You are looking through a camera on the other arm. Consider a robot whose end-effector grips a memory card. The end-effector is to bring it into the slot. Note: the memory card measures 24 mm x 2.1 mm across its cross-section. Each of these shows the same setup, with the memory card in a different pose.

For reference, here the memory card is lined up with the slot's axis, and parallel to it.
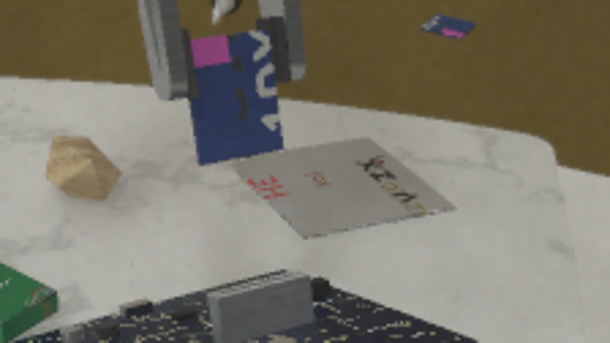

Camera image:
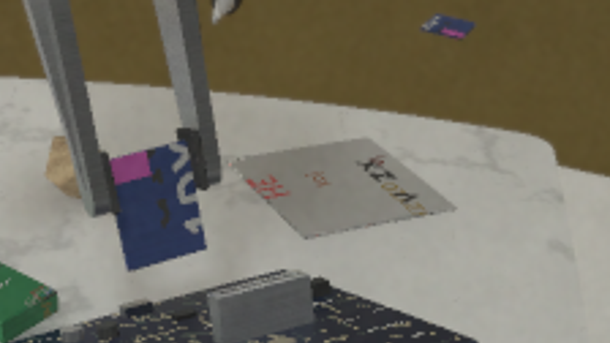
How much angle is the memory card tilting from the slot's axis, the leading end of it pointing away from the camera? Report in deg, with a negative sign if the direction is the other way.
1.2
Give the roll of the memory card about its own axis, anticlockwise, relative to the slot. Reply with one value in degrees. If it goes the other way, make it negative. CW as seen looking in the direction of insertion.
-1.8
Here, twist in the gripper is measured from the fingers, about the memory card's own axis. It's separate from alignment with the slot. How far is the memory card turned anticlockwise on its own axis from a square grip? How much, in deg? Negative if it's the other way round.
0.0
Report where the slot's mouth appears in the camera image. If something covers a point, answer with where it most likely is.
[258, 282]

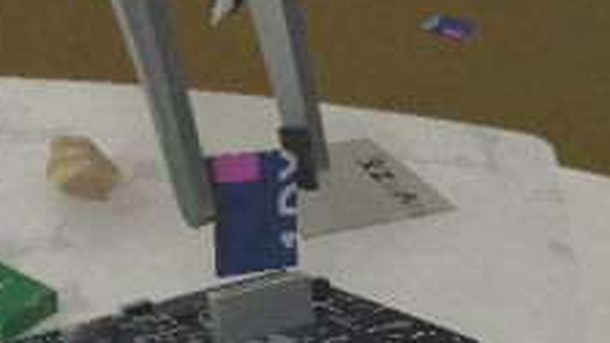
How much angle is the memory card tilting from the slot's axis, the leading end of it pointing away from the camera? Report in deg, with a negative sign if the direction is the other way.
-1.4
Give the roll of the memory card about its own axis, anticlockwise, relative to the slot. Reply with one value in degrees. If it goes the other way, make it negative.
2.0
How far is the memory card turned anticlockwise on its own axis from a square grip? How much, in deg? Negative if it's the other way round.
-0.3
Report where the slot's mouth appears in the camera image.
[258, 282]

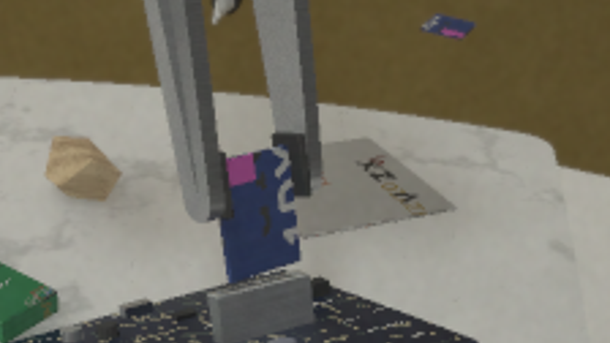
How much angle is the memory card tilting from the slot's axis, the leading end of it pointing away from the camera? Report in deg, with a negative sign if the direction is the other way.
0.0
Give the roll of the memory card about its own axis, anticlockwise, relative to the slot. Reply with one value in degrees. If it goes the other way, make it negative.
11.3
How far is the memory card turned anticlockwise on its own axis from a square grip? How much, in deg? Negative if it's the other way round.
0.0
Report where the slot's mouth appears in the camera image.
[258, 282]

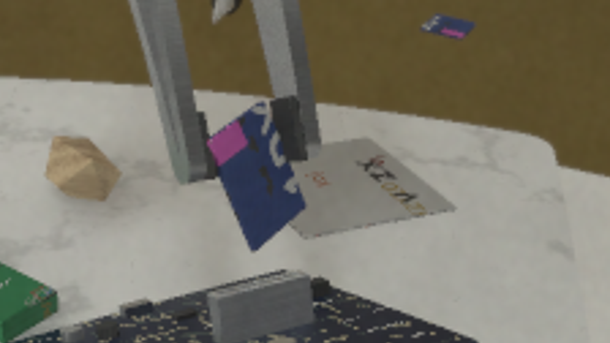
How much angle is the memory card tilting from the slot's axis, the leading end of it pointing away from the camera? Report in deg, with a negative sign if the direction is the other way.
8.6
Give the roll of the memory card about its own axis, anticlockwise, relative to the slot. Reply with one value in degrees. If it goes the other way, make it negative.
21.6
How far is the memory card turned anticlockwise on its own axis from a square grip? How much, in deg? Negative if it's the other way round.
21.7
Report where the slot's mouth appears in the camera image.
[258, 282]
